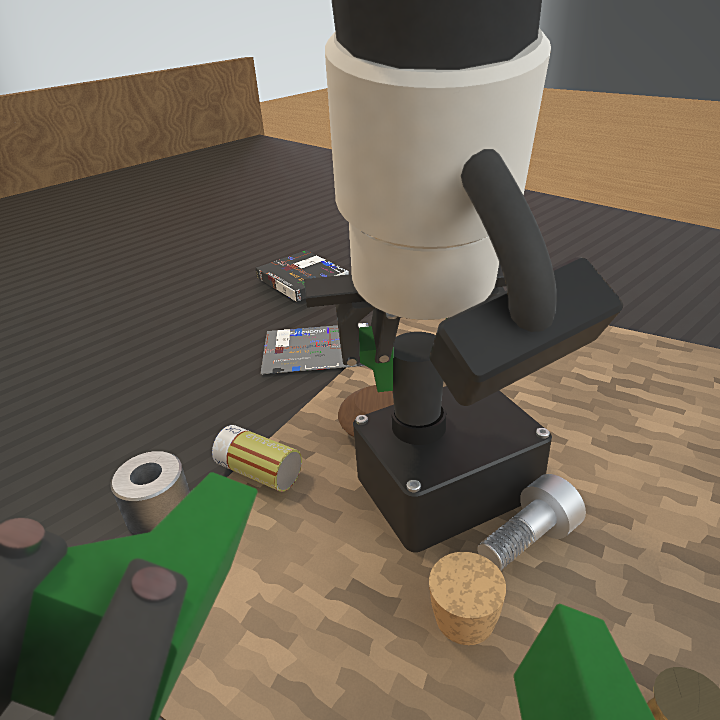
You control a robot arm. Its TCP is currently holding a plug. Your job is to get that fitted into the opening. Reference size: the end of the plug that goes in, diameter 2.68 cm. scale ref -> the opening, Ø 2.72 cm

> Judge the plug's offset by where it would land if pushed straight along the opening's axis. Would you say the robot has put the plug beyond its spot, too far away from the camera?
No
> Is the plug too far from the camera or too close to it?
Too close to the camera, by 6.1 mm.
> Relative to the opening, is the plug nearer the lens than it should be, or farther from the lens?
Nearer
